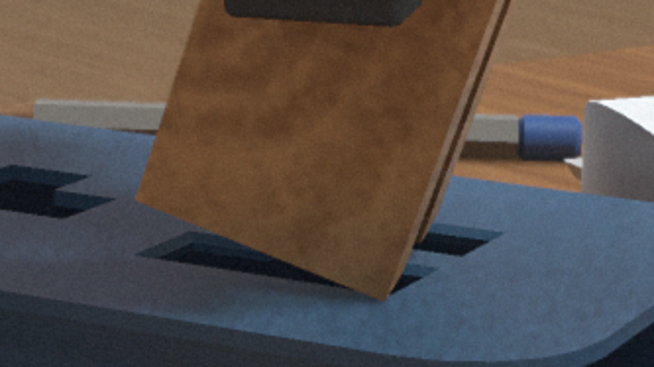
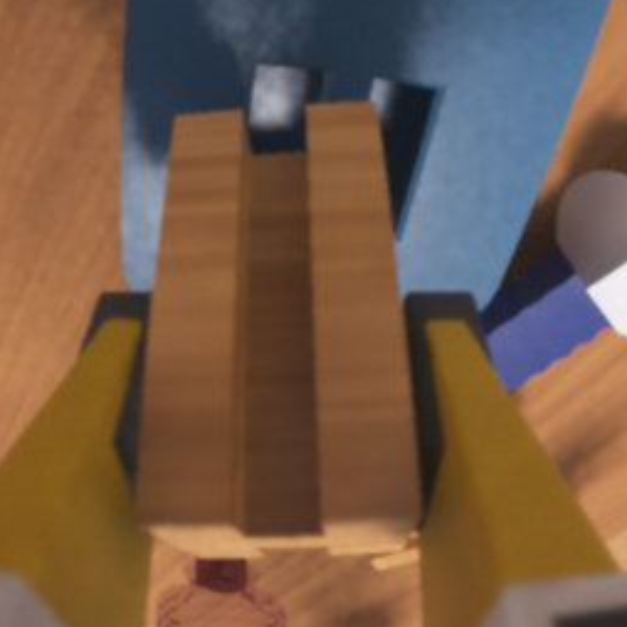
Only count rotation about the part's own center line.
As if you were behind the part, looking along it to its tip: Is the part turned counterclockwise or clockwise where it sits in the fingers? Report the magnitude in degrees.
3° counterclockwise
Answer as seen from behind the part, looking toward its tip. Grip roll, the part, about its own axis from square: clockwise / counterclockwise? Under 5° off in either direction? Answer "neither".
neither
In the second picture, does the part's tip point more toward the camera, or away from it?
Away
